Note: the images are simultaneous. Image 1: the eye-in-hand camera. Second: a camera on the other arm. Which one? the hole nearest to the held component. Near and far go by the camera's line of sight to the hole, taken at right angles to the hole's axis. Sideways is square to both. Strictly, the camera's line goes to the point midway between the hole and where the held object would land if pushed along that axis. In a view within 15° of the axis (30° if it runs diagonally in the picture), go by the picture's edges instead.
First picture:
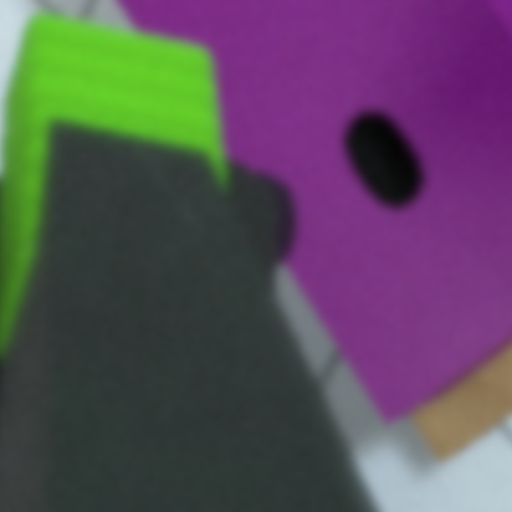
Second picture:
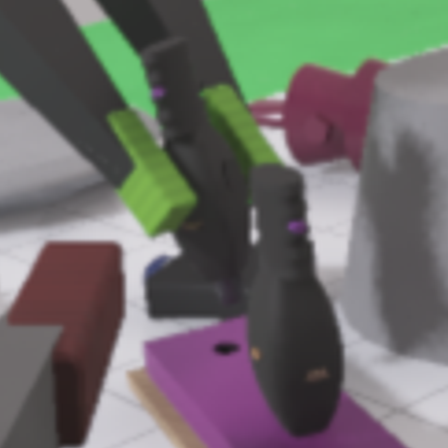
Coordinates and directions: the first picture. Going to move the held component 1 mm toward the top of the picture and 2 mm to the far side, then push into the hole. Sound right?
Not yet. That move goes the wrong way. Tilt the held component's rear end 4° toward the top of the picture and 8° to the far side, pivoting on its tip. Roll it 40° counterclockwise, as seen from its rear end. Move the held component 1 mm toward the top of the picture and 2 mm to the near side. Then push it straight in.

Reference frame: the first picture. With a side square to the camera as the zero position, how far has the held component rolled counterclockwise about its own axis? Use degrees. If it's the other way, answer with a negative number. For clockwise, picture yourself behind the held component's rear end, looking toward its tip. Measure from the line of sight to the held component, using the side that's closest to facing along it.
-32

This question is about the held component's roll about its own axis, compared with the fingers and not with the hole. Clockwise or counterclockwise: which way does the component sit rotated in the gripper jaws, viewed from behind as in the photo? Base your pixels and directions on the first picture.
Counterclockwise

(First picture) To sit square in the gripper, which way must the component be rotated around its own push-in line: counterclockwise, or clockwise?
It must be rotated clockwise, by 23 degrees.

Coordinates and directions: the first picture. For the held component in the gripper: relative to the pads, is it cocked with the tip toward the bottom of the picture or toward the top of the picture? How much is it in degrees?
Unclear from this view: probably between 24° up and 17° down. A closer look or another angle would help.
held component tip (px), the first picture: (269, 215)
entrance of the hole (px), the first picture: (383, 159)
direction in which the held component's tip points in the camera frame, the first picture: [0.53, -0.07, 0.84]
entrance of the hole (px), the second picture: (226, 348)
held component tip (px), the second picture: (234, 299)
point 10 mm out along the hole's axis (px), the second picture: (219, 294)
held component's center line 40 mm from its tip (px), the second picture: (171, 75)
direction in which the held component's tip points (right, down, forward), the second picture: [0.25, 0.92, 0.31]
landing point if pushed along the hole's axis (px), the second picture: (239, 344)
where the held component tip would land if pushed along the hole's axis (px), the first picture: (355, 181)
